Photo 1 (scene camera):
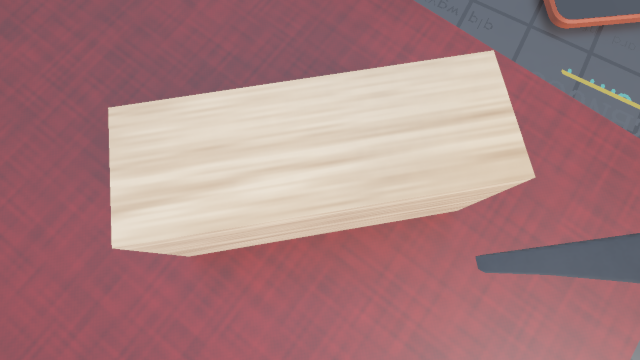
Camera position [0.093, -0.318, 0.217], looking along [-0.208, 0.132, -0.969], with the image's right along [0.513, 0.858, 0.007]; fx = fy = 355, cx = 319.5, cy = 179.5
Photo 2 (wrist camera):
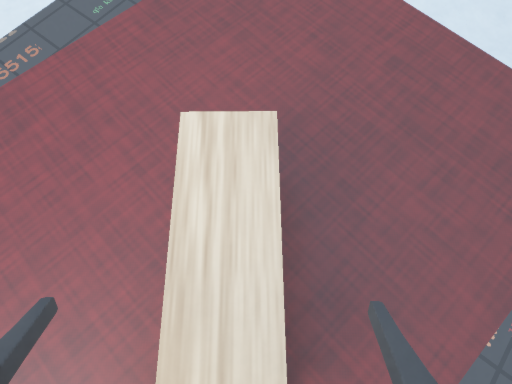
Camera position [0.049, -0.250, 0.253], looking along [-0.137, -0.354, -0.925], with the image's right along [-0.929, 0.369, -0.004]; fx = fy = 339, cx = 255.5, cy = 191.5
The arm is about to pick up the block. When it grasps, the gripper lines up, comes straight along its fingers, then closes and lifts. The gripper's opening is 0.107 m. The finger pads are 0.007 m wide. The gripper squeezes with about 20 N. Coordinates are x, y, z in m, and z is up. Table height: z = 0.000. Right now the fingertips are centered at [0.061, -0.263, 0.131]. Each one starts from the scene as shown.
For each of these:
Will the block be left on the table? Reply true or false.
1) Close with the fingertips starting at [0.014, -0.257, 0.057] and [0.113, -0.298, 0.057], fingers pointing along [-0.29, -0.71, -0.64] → false
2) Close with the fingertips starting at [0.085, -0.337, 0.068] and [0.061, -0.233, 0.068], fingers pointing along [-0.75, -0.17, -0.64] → true
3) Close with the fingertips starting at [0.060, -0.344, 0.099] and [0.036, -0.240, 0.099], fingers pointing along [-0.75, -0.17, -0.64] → true
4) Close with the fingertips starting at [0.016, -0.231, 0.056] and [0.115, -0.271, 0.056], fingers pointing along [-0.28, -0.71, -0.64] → false
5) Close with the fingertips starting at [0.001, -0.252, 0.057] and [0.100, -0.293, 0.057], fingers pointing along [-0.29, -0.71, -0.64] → false
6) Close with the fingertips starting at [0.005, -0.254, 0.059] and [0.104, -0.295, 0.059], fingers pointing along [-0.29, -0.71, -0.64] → false
